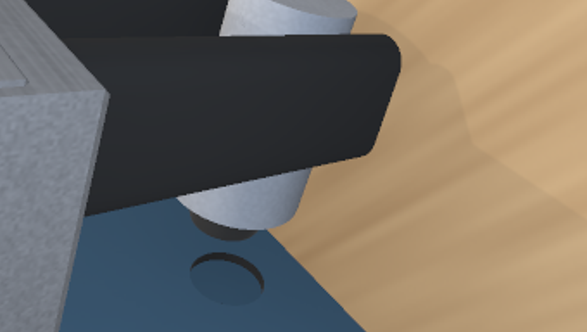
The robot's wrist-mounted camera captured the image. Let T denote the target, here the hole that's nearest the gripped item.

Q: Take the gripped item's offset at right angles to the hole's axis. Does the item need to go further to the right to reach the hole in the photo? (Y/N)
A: Y

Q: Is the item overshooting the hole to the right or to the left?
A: left

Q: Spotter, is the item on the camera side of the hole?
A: No

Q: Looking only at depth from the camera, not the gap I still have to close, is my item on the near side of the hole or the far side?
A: It's on the far side.
